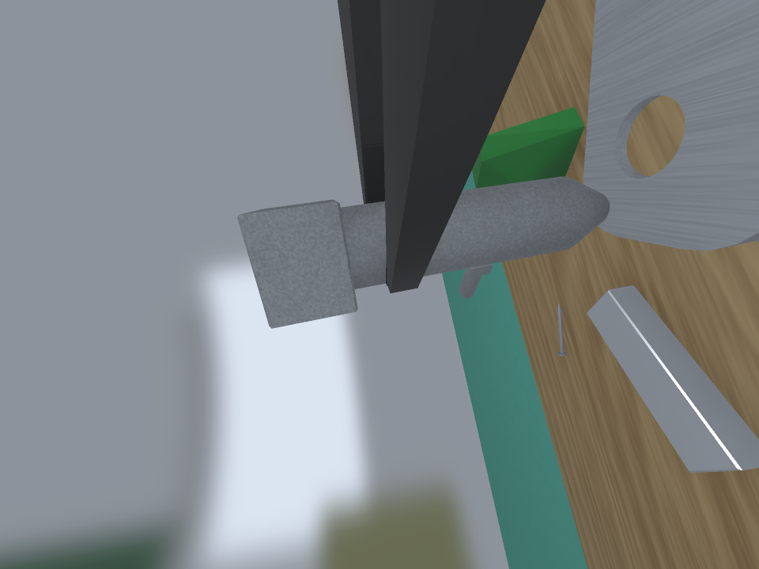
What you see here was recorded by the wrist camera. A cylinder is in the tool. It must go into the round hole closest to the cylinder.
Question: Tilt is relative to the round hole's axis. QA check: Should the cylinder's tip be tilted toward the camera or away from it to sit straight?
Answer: The tip should be tilted 9° toward the camera.
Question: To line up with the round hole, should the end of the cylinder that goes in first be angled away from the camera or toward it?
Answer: toward
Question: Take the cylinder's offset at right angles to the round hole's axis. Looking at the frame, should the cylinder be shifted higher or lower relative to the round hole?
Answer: Higher
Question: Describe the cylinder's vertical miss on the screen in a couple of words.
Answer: Too far down
